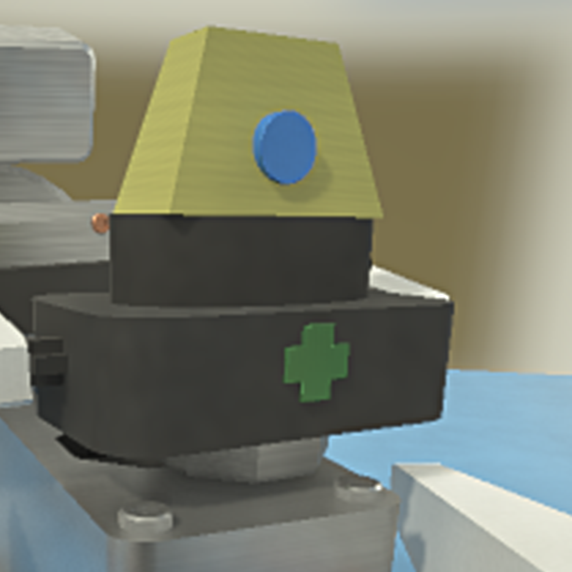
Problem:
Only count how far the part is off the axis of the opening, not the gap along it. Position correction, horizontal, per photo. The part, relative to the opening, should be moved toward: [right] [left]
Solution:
Left

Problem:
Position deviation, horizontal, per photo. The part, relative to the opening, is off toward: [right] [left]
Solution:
Right

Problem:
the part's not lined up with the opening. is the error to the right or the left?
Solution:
to the right

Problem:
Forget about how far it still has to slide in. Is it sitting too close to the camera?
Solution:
Yes
